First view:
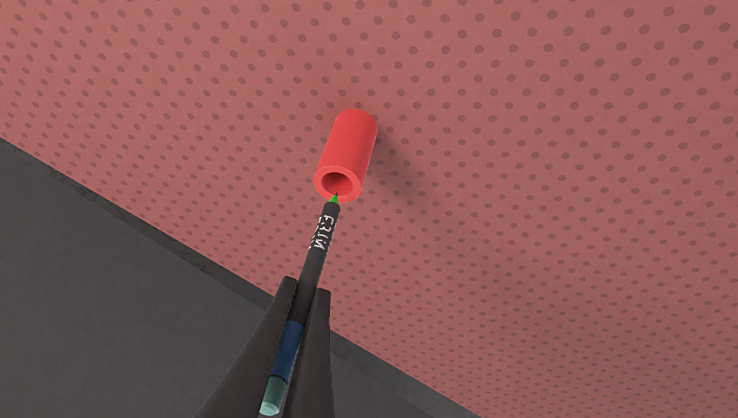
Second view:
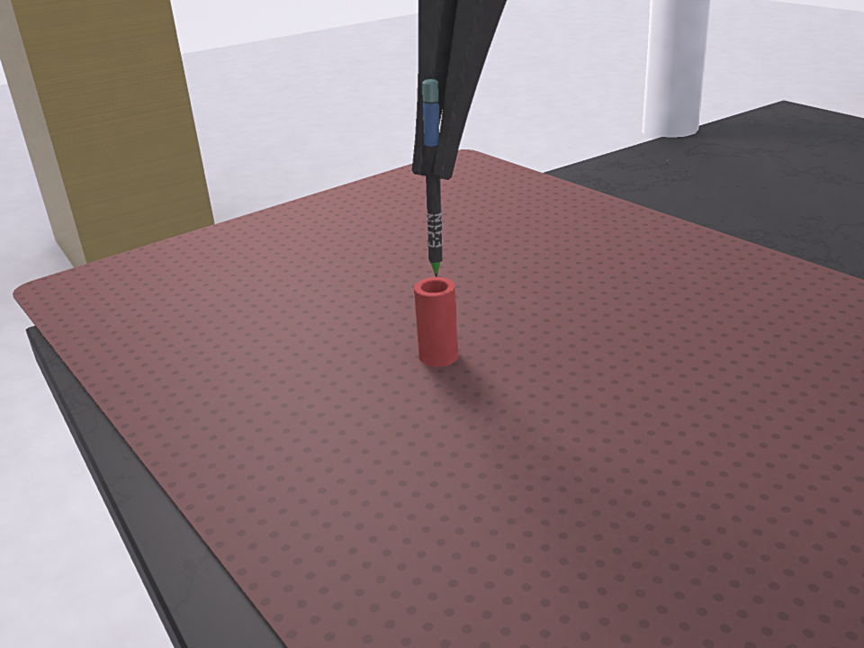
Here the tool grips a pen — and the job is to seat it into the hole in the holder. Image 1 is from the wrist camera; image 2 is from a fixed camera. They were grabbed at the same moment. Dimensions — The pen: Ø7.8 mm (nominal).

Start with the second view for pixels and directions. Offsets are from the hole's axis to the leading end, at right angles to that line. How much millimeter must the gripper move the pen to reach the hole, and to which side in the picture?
1.2 mm to the left
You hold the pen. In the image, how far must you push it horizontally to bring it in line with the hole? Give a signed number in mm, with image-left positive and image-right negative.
+1.2 mm
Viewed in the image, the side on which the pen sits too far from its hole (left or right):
Right
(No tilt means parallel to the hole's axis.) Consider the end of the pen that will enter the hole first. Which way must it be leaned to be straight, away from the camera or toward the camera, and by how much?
Away from the camera, 2°
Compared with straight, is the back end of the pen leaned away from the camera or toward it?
Away from the camera
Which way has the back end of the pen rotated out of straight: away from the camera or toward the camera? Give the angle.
Away from the camera, 2°
